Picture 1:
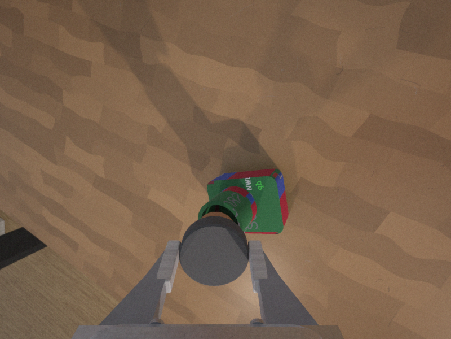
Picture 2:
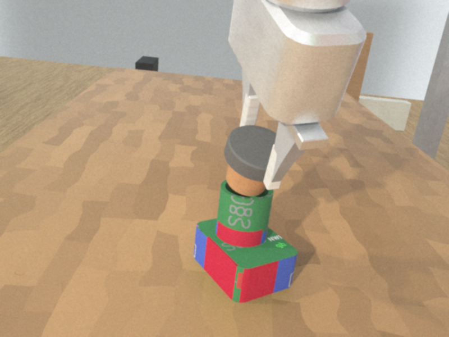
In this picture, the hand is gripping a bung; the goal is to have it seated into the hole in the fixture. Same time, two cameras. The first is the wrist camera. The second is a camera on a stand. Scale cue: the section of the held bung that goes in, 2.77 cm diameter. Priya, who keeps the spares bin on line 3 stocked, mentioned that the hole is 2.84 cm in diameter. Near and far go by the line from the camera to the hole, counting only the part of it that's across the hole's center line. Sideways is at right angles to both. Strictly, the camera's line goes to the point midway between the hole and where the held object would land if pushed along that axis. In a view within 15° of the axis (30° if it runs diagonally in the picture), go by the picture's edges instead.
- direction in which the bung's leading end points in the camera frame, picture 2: [-0.24, 0.70, 0.68]
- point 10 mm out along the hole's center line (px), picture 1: (212, 231)
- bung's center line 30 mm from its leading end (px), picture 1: (213, 256)

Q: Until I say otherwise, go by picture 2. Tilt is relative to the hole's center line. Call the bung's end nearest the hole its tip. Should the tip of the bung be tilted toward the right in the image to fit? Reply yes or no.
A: yes

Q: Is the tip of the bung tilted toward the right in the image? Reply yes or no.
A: no
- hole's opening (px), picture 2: (247, 188)
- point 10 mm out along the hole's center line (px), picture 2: (249, 173)
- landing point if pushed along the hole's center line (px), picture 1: (219, 226)
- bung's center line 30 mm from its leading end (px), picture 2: (260, 145)
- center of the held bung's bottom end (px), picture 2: (246, 180)

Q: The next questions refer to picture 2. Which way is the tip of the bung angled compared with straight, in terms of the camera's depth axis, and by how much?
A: Away from the camera, 21°

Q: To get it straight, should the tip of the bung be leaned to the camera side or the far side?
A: Lean it 21° to the camera side.

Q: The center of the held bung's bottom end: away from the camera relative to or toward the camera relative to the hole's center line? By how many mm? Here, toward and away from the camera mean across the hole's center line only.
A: toward, 0.6 mm
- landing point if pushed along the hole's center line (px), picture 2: (245, 188)
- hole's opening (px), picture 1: (219, 224)
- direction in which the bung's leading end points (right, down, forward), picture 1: [0.00, -0.23, 0.97]
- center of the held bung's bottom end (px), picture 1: (215, 229)

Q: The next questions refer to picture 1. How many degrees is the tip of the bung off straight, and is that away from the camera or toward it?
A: 15°, away from the camera

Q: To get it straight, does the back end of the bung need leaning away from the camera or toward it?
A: Away from the camera
